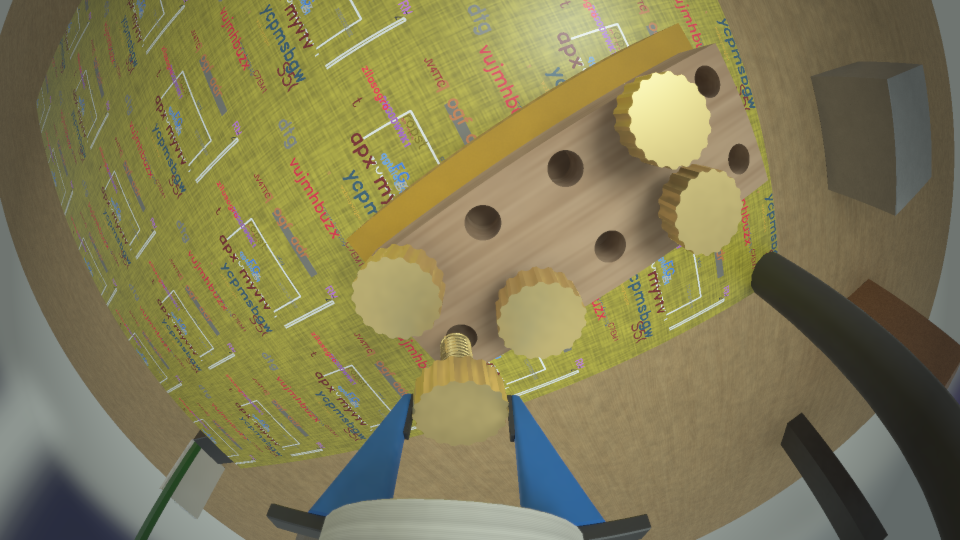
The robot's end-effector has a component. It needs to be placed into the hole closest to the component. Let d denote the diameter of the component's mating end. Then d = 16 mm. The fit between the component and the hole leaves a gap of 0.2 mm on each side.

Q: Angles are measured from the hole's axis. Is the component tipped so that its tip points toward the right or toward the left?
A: Its tip points toward the left.
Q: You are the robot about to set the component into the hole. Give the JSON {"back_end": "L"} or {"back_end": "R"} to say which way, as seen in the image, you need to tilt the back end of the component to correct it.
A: {"back_end": "L"}
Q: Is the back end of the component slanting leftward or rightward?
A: It slants rightward.
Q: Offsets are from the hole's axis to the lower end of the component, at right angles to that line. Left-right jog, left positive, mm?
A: -2.7 mm
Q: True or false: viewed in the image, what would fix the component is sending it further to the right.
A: True
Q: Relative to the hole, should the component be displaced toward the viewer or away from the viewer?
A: Toward the viewer
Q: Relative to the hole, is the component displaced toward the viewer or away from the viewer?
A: Away from the viewer
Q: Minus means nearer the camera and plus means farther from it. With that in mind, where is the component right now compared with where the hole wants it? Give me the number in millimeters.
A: +2.6 mm
